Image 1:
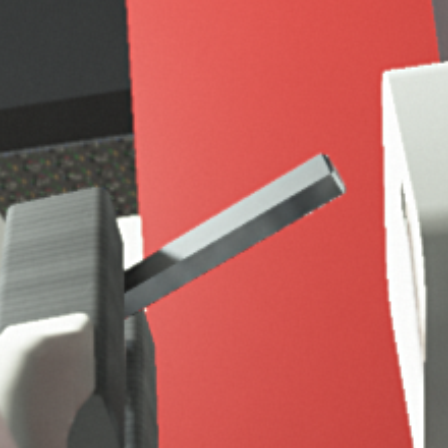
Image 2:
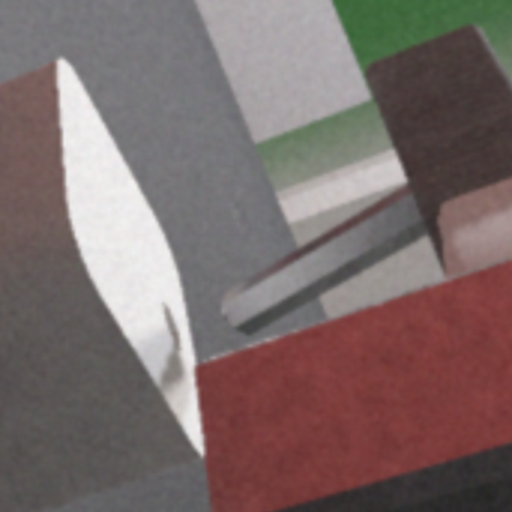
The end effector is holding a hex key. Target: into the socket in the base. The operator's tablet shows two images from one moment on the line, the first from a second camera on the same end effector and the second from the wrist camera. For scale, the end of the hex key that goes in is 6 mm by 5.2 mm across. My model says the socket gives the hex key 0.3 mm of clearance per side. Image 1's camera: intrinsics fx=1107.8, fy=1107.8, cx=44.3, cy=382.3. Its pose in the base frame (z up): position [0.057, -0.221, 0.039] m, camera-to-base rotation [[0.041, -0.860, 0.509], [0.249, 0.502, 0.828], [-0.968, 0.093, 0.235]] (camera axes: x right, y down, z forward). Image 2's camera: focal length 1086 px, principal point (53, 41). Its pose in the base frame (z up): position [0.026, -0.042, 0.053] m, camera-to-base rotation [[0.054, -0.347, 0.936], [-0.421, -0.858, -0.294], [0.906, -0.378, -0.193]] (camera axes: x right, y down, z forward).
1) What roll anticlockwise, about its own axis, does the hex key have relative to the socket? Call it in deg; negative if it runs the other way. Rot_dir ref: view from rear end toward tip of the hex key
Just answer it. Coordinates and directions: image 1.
-20

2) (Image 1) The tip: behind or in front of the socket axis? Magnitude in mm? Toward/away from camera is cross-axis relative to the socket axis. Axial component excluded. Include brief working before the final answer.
Image 1: tip at (336, 171), socket at (403, 207)
Image 2: tip at (234, 315), socket at (172, 325)
Let g be the gap along the axis, d the offset away from image 1's camera, and s the offset downward in image 1
s ≈ -5.0 mm
In image 1 it looks 6.9 mm out along the axis: 1.0 g + 0.09 d = 6.9
In image 2 it looks 1.4 mm across the axis (down is positive): -0.99 d - 0.1 s = 1.4
Solving: g = 7.0 mm, d = -0.9 mm
Answer: in front, 0.9 mm

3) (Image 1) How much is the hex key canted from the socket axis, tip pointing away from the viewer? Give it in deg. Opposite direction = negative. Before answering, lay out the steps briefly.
If it were straight, the hex key would be seen about 88° from end-on
It's seen about 95° from end-on
Its rear end leans 95 - 88 = 7° away from the viewer, so its tip points toward the viewer
Answer: -7

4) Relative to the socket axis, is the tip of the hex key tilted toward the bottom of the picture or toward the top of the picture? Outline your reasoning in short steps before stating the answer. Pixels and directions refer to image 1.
Tip at (336, 171)
20 mm back along its center line: (186, 259)
If it were straight, that would be at (161, 195)
The difference has a component of 67.1 px toward the bottom of the picture
At about 8.45 px/mm, that's 67.1 / 8.45 = 7.9 mm
Its rear end leans asin(7.9 / 20) = 23° that way, so its tip points toward the top of the picture
Answer: up
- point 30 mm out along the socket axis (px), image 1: (142, 240)
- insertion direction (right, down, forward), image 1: [0.97, -0.09, -0.24]
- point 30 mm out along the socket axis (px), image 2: (409, 241)
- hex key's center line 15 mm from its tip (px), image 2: (329, 260)
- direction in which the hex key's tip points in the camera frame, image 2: [-0.67, 0.56, 0.49]
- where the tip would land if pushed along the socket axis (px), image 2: (182, 333)
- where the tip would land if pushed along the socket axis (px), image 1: (400, 163)
